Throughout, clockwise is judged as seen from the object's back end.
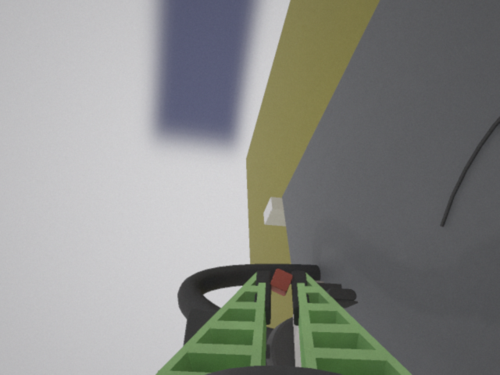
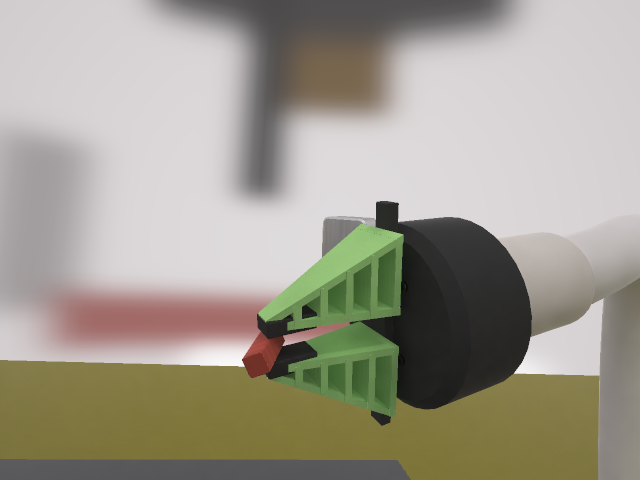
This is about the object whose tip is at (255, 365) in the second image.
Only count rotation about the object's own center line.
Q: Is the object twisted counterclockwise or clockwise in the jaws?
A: clockwise
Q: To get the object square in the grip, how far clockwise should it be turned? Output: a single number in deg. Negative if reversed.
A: -23
